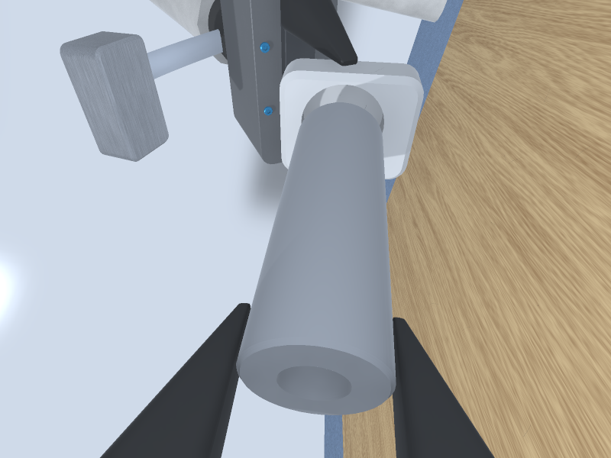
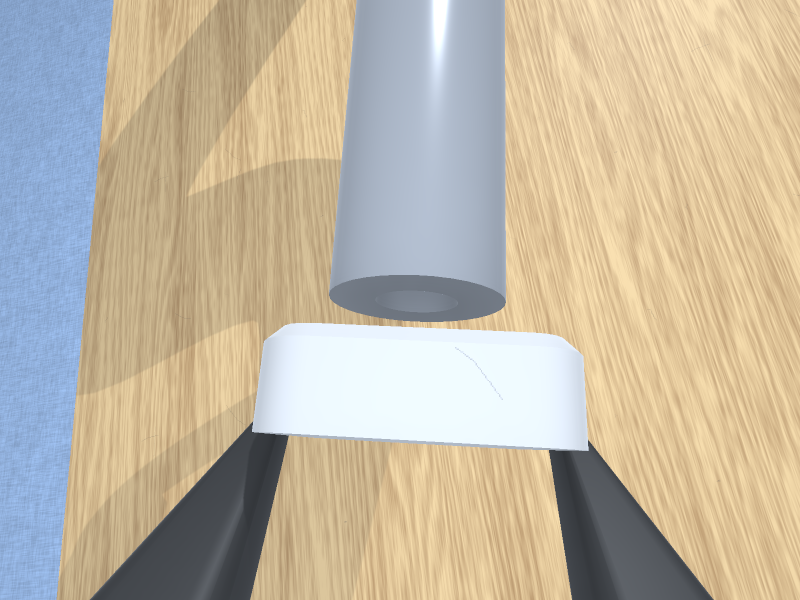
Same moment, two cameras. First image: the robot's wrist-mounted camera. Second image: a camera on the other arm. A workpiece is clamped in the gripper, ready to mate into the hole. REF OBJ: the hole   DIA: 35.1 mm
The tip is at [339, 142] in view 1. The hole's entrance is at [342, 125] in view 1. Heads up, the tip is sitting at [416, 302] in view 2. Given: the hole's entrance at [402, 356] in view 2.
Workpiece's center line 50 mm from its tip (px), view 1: [330, 225]
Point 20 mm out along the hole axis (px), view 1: [340, 150]
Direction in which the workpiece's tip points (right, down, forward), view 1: [0.12, -0.68, 0.72]
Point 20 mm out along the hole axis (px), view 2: [407, 259]
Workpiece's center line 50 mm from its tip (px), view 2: [426, 88]
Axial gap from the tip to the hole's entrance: 11 mm
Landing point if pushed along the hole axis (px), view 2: [414, 356]
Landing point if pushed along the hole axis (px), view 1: [340, 129]
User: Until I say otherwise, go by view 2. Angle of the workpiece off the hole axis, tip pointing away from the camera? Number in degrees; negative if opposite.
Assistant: +1
